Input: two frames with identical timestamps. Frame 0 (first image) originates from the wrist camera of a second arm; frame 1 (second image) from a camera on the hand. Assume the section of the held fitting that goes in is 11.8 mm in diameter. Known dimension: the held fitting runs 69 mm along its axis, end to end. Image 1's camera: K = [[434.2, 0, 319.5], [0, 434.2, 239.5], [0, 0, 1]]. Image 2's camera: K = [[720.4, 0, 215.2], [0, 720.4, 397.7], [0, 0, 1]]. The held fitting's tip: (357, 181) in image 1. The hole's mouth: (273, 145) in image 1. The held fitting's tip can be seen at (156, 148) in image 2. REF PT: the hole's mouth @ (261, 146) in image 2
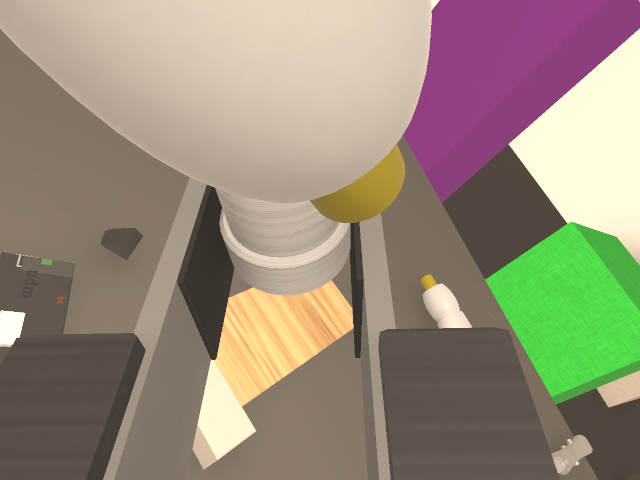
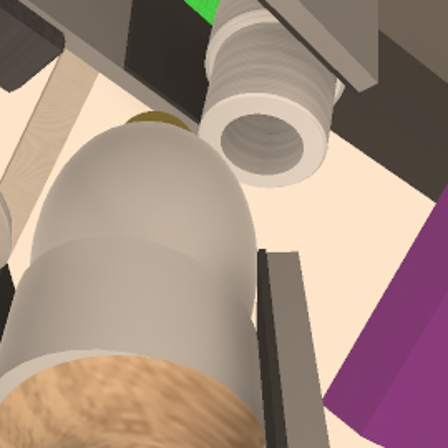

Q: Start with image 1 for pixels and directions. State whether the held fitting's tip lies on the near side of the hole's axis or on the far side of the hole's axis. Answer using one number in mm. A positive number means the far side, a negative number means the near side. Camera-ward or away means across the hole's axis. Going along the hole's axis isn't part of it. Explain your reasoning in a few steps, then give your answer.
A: Image 1: tip at (357, 181), hole at (273, 145)
Image 2: tip at (156, 148), hole at (261, 146)
Let g be the gap along the axis, d the offset away from image 1's camera, and s the offset to the right in image 1
s ≈ 10.5 mm
In image 1 it looks -5.7 mm out along the axis: 0.76 g + 0.65 d - 0.07 s = -5.7
In image 2 it looks -15.2 mm across the axis (right is positive): 0.78 d - 0.63 s = -15.2
Solving: g = 2.9 mm, d = -11.0 mm
Answer: -11.0

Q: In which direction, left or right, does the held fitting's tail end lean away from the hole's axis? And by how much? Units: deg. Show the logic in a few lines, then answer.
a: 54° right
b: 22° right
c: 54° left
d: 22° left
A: Tip at (357, 181)
20 mm back along its center line: (276, 52)
If it were straight, that would be at (363, 12)
The difference has a component of 89.9 px left
At about 12.09 px/mm, that's 89.9 / 12.09 = 7.4 mm
Its tail end leans asin(7.4 / 20) = 22° that way, so its tip points right
Answer: d

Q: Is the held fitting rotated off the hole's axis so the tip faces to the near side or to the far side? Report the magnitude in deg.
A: 7° to the far side

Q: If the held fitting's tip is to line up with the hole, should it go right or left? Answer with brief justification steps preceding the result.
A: Tip at (357, 181), hole at (273, 145)
Gap along the axis ≈ 2.8 mm
Pushed straight in, it lands at (357, 197)
Its miss has a component of 79.0 px right
Scale that way ≈ 7.54 px/mm
Offset = 79.0 / 7.54 = 10.5 mm
Answer: left

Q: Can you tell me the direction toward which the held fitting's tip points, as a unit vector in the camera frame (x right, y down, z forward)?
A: [0.41, 0.42, 0.81]

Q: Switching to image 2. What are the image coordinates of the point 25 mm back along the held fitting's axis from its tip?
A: (147, 246)

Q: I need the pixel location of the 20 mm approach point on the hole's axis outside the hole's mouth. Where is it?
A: (241, 259)

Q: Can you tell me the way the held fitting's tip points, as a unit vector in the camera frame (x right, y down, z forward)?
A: [-0.01, -0.72, 0.69]

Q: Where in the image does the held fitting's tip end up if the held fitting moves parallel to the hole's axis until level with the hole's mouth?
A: (160, 133)

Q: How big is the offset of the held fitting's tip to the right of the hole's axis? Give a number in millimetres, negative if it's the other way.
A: -15.0

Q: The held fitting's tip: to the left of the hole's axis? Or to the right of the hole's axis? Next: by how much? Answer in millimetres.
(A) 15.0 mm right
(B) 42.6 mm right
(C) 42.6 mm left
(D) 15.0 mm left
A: D
